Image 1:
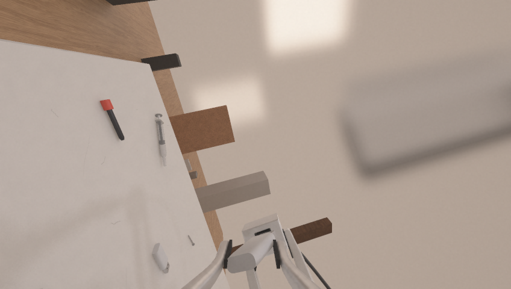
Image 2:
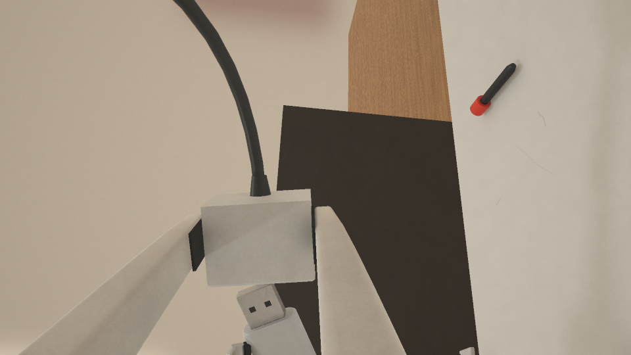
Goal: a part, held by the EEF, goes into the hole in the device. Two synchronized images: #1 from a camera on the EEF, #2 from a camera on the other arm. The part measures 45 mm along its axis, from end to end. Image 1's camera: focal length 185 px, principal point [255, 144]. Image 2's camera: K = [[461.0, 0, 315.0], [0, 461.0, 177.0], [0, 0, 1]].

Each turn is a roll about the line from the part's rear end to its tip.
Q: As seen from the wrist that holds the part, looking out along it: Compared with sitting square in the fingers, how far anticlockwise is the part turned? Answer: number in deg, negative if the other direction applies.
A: 20
